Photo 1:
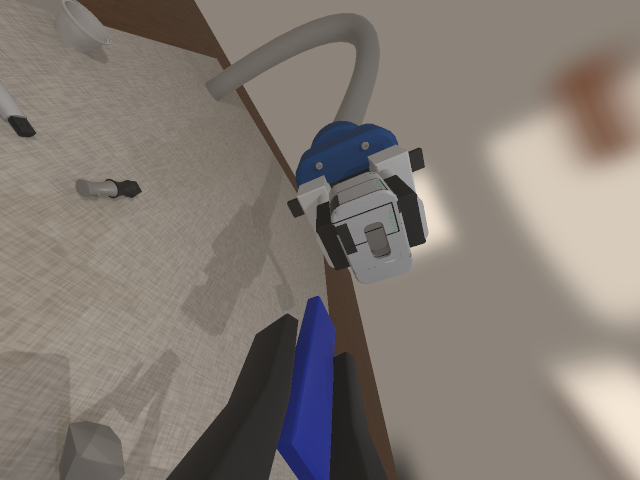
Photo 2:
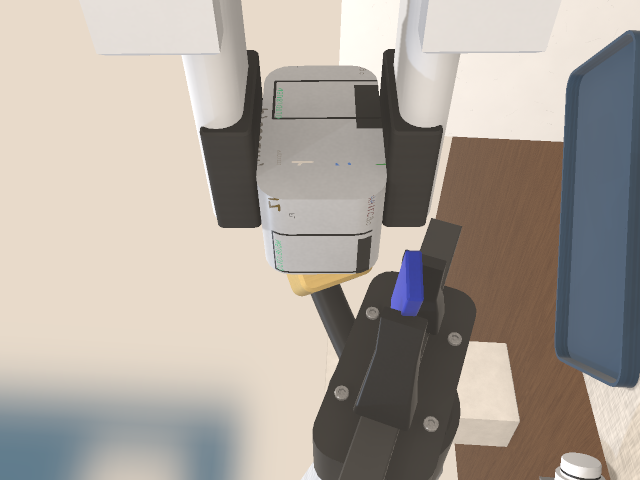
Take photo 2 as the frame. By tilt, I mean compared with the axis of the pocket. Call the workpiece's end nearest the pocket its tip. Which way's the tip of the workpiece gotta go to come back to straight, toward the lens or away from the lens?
Away
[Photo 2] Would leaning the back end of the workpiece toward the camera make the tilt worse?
No
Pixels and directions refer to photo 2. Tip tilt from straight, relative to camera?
14° toward the camera.
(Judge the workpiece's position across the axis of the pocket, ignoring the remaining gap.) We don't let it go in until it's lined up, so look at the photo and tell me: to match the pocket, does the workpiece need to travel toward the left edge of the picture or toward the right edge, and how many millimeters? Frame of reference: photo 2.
Toward the left edge, 26.7 mm
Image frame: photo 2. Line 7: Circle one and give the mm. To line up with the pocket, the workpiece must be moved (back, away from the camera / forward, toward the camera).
Back, away from the camera, 1.3 mm
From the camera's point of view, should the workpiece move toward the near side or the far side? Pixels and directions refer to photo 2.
Toward the far side.
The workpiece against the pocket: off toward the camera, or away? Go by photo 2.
toward the camera
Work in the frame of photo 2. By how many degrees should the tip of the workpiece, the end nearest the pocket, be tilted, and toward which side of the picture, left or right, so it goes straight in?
2° to the left
